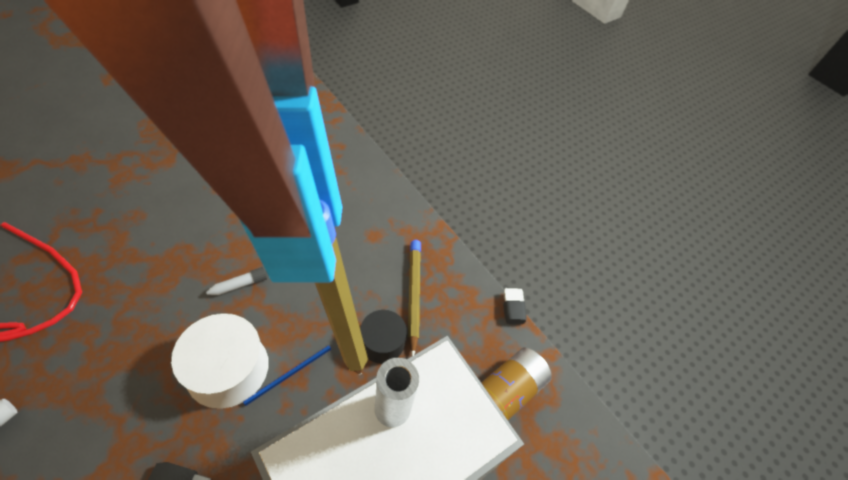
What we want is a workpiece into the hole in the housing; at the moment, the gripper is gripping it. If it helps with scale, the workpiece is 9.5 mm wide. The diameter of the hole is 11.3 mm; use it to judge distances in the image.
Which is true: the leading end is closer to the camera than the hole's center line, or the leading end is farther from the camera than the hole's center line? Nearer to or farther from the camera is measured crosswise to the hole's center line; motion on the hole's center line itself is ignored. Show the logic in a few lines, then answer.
Leading end at (360, 373), hole at (398, 378)
Gap along the axis ≈ 10.4 mm
Pushed straight in, it lands at (360, 381)
Its miss has a component of 6.0 px closer to the camera
Scale that way ≈ 2.23 px/mm
Offset = 6.0 / 2.23 = 2.7 mm
So: Closer
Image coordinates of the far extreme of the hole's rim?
(399, 366)
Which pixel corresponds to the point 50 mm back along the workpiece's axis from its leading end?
(344, 323)
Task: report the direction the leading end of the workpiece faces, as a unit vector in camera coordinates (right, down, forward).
[0.00, 0.57, 0.82]
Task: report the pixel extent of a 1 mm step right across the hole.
2.2
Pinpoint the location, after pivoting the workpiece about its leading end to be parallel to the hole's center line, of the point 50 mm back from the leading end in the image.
(359, 323)
